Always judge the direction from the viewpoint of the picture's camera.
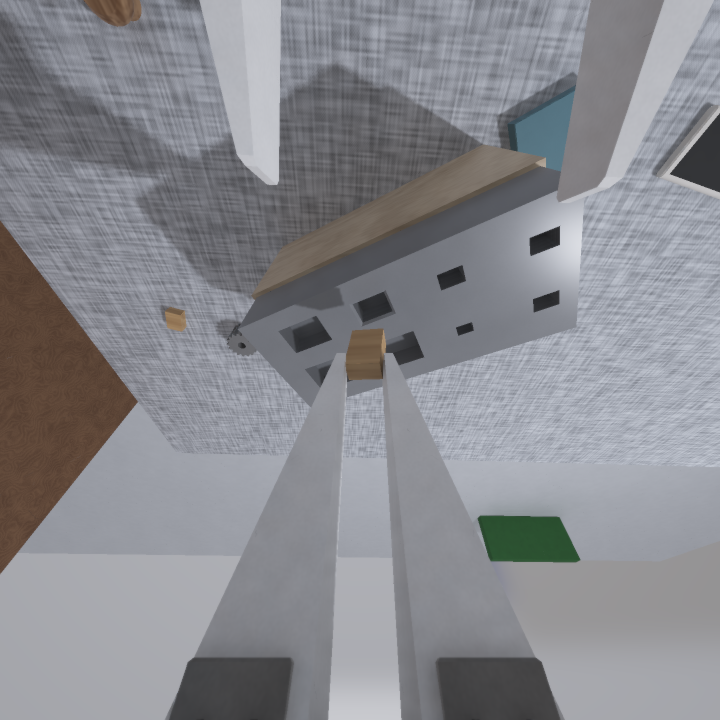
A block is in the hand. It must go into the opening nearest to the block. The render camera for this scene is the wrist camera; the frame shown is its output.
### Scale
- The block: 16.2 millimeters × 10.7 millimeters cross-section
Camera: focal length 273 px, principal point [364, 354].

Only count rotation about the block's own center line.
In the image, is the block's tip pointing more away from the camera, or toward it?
Away
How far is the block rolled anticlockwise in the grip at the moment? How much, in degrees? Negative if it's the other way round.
10
